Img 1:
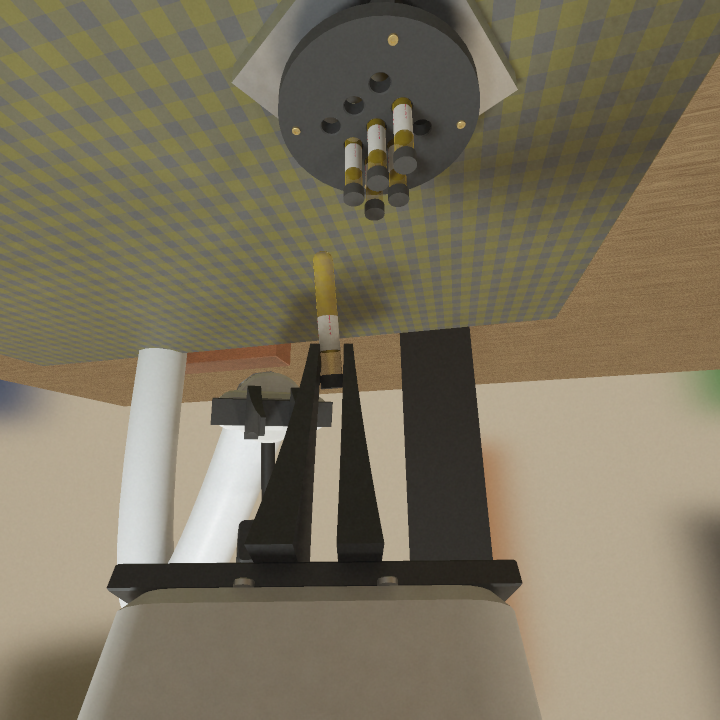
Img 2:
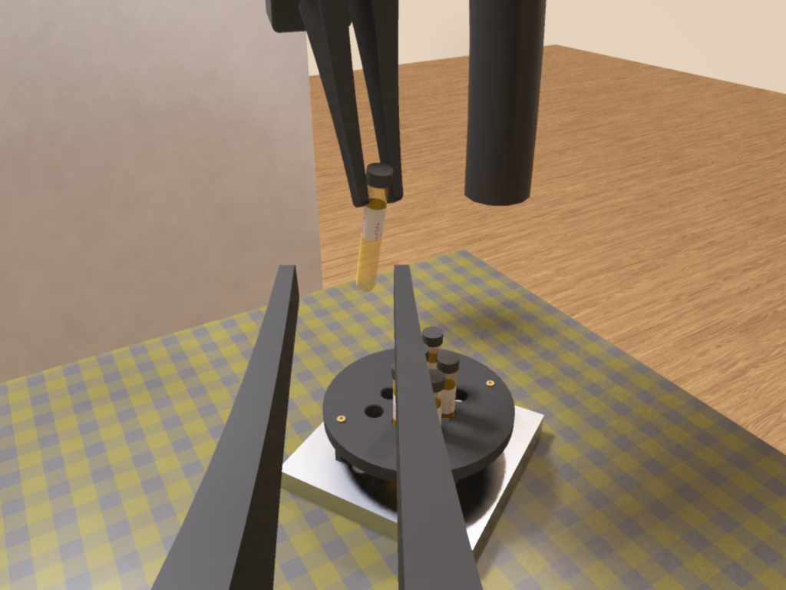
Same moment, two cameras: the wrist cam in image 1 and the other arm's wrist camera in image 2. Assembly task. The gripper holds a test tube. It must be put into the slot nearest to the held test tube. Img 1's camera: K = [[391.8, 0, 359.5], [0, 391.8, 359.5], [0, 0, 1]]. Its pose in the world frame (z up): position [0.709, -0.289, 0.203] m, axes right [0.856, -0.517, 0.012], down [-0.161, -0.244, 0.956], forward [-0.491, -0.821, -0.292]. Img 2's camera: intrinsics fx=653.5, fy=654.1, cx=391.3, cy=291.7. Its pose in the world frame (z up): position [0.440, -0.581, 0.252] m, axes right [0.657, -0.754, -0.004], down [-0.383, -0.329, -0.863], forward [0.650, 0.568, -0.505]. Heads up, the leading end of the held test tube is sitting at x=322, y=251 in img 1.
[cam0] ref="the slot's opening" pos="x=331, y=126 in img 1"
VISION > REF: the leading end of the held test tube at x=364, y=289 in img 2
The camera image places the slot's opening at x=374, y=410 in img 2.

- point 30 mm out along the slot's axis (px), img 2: x=373, y=361
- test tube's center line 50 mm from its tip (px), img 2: x=377, y=190
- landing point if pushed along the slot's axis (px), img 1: x=324, y=126
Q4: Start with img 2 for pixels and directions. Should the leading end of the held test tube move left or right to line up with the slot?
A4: right
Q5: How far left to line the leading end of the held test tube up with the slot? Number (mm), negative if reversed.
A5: -3.0
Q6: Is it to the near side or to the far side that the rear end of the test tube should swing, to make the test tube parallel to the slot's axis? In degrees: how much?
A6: far side, 9°
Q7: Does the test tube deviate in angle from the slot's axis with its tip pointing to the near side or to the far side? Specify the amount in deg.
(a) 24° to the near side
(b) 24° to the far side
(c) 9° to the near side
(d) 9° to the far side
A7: d
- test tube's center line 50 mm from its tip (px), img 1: x=331, y=365
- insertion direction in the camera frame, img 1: [-0.01, -0.96, 0.29]
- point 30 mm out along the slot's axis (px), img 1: x=330, y=177
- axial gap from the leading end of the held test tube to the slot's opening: 69.6 mm
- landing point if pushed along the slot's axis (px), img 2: x=368, y=411
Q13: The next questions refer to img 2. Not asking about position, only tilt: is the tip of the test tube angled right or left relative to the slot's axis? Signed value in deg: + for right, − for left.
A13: -7
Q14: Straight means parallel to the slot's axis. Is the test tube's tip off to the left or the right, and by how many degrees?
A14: The left, 7°
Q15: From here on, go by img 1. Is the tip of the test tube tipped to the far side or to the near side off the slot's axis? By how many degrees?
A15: near side, 10°
